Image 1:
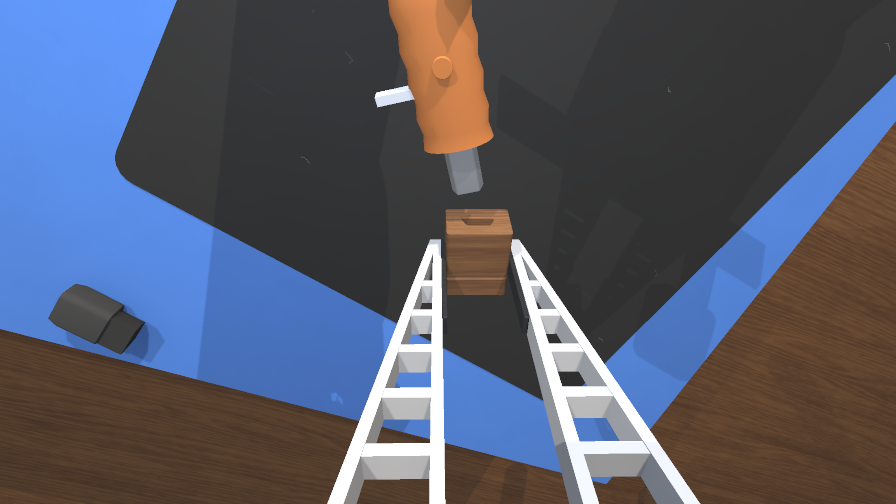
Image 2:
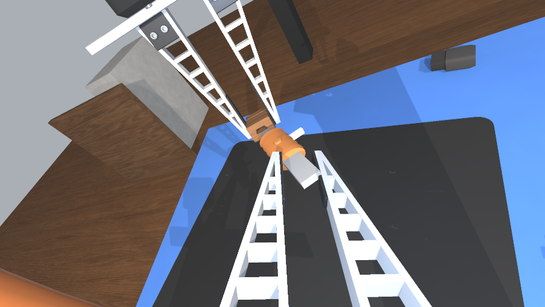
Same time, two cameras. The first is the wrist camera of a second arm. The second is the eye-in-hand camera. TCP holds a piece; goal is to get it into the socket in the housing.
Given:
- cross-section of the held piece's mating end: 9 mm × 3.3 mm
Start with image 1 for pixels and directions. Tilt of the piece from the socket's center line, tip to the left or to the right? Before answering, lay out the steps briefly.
Tip at (468, 190)
30 mm back along its center line: (446, 85)
If it were straight, that would be at (474, 83)
The difference has a component of 27.0 px to the left
At about 4.08 px/mm, that's 27.0 / 4.08 = 6.6 mm
Its rear end leans asin(6.6 / 30) = 13° that way, so its tip points to the right
=> right

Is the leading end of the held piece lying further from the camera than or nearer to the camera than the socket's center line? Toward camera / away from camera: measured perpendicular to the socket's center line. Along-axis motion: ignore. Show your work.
Image 1: tip at (468, 190), socket at (478, 221)
Image 2: tip at (265, 131), socket at (261, 129)
Let g be the gap along the axis, d the offset away from image 1's camera, and s the offset to the right in image 1
s ≈ -3.5 mm
In image 1 it looks 8.6 mm out along the axis: 0.83 g + 0.56 d + 0.01 s = 8.6
In image 2 it looks 2.0 mm out along the axis: 0.39 g + 0.89 d + 0.24 s = 2.0
Solving: g = 11.7 mm, d = -1.9 mm
=> nearer
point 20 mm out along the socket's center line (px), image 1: (482, 161)
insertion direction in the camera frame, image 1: [-0.02, 0.79, 0.62]
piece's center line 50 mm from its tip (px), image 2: (290, 157)
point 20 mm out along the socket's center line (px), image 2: (263, 140)
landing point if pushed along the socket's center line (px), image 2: (264, 125)
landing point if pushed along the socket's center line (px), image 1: (466, 224)
